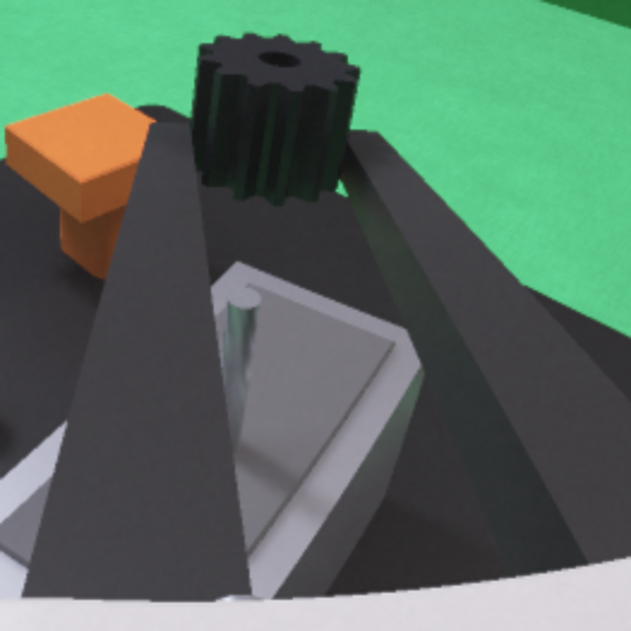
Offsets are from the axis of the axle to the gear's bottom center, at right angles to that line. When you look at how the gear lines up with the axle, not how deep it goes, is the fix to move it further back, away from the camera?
Yes

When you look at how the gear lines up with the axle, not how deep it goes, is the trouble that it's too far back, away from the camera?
No

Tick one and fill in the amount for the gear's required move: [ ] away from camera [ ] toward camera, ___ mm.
Away from camera, 4.0 mm

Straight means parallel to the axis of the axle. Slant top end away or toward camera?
toward
